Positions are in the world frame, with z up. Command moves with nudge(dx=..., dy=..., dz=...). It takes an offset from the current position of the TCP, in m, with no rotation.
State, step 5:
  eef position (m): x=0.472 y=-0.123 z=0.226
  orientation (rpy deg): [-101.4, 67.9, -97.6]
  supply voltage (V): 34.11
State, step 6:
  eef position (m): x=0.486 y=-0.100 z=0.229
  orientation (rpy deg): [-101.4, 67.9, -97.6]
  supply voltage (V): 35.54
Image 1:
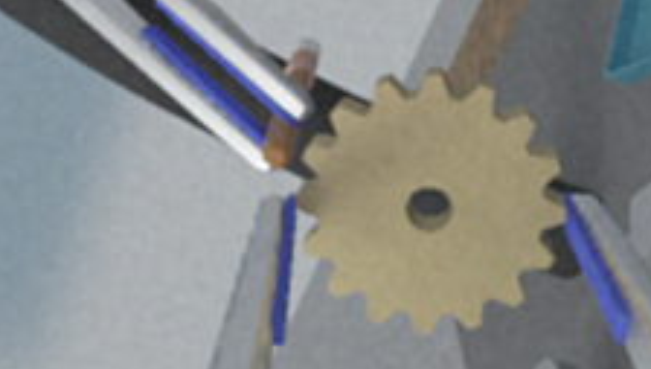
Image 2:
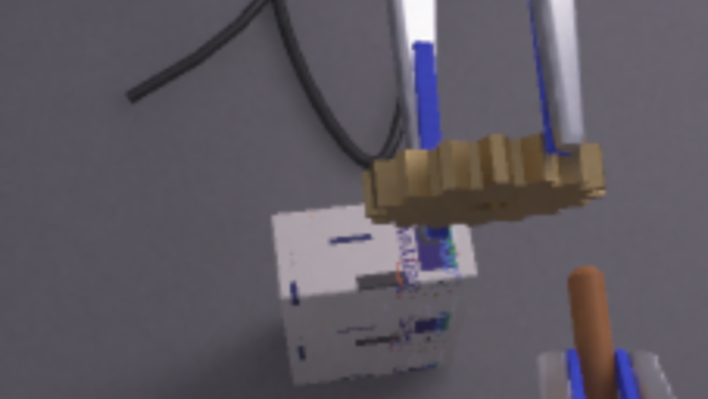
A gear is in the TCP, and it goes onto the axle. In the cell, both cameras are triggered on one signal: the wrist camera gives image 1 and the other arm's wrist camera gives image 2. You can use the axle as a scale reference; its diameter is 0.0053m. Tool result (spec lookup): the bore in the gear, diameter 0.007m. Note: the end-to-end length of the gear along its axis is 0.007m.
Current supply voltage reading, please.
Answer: 35.54 V
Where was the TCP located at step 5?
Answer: x=0.472 y=-0.123 z=0.226
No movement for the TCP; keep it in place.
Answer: nudge(dx=0.000, dy=0.000, dz=0.000)
